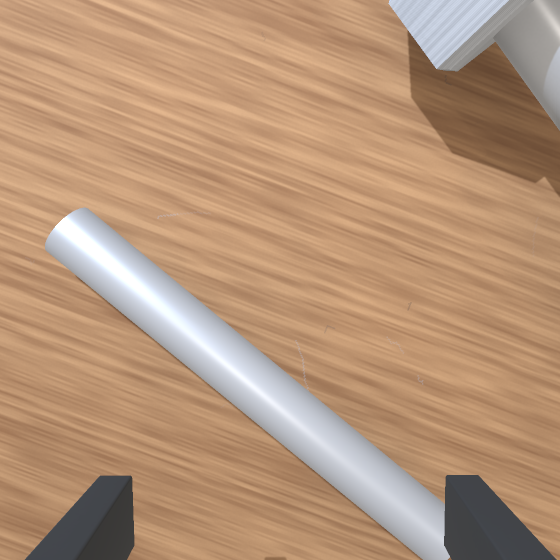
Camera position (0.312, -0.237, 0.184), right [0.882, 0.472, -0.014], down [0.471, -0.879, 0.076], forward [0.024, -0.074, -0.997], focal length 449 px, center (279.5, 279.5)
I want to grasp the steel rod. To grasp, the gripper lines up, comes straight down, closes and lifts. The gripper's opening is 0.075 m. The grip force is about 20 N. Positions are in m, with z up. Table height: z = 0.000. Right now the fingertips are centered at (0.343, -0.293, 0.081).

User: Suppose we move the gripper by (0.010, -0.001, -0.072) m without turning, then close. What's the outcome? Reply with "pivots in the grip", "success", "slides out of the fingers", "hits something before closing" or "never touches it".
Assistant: pivots in the grip

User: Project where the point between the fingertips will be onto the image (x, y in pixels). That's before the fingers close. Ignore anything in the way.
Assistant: (307, 418)

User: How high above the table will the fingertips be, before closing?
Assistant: 0.009 m

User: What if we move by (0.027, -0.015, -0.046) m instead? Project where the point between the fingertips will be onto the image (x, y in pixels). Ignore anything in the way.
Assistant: (336, 506)
